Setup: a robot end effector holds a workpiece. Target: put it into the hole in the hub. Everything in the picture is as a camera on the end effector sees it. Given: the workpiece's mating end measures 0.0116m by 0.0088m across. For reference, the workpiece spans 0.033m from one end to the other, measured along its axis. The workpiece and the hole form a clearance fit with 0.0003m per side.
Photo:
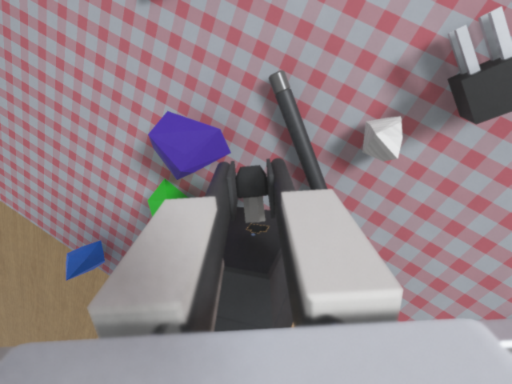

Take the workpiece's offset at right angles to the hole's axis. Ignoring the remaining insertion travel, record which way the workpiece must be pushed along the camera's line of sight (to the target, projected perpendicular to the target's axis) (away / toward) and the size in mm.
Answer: Away, 2.8 mm
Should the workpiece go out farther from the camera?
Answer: Yes
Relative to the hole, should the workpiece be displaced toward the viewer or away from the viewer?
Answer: Away from the viewer
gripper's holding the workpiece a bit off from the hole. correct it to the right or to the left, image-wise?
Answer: to the right
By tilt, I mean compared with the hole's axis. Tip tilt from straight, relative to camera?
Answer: 17° toward the camera.
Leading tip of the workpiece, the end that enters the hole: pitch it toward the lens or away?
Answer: Away
